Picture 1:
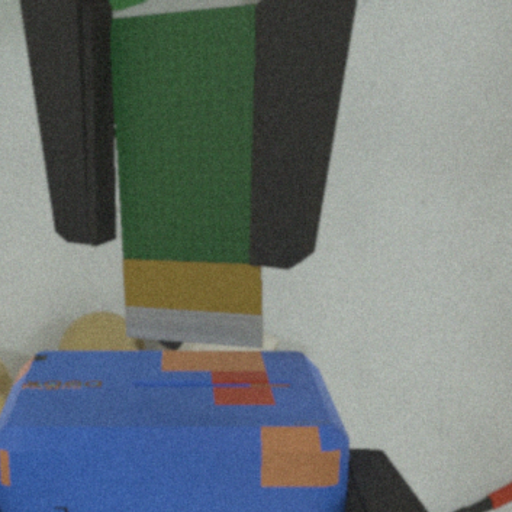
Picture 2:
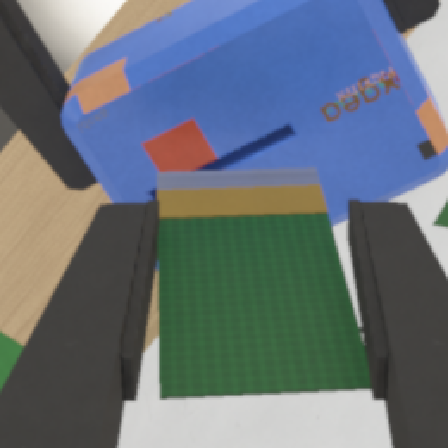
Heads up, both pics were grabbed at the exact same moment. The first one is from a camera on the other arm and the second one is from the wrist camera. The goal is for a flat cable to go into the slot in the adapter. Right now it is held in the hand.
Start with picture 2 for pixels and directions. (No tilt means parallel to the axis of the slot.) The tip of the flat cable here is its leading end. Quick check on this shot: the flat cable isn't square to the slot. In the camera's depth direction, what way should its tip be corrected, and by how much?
Away from the camera, 2°
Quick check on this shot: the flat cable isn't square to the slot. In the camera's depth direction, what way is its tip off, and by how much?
Toward the camera, 2°
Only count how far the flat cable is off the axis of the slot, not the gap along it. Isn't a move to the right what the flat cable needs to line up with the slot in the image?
No
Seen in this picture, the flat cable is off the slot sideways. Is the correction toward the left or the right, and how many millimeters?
Toward the left, 1.8 mm
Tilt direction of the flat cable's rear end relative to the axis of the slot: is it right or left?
right
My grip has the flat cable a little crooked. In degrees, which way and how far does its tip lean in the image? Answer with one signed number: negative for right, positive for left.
4°
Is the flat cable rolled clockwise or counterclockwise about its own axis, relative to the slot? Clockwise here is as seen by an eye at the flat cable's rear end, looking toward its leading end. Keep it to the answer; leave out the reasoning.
clockwise
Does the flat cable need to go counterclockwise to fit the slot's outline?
Yes
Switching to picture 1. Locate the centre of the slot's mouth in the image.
(212, 383)
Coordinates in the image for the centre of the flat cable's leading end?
(192, 342)
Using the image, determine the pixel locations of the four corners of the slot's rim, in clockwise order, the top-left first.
(134, 381), (289, 381), (291, 386), (134, 386)
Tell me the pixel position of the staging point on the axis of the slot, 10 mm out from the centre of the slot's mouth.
(213, 307)
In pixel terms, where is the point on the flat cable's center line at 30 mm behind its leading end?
(182, 90)
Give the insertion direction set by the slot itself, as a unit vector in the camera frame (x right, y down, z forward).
[0.00, 0.95, 0.32]
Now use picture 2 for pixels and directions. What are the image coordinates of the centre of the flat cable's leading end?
(236, 172)
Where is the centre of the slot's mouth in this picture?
(221, 164)
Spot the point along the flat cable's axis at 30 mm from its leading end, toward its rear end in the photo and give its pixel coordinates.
(259, 330)
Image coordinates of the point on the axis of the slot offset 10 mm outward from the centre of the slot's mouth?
(219, 204)
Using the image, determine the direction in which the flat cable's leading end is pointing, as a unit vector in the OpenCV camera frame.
[-0.08, -0.44, 0.90]
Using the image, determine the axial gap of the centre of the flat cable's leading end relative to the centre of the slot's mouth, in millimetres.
5.8 mm
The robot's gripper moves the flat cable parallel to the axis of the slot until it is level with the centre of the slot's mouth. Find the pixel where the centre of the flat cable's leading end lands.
(236, 150)
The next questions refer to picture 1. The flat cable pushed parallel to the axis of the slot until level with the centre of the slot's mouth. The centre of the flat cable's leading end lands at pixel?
(192, 386)
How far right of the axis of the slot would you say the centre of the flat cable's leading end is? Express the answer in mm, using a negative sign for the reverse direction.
-2.6
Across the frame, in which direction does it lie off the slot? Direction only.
left
